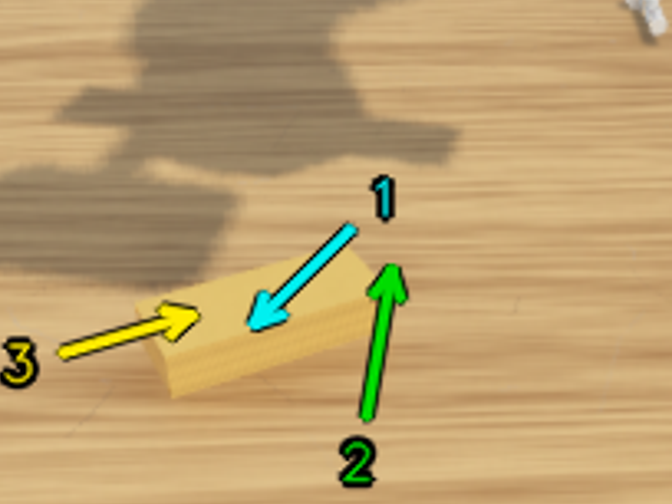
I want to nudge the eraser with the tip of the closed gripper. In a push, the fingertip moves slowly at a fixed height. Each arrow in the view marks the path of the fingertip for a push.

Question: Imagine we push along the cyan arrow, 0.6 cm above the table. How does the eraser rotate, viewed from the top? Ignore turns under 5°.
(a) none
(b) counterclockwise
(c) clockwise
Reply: c
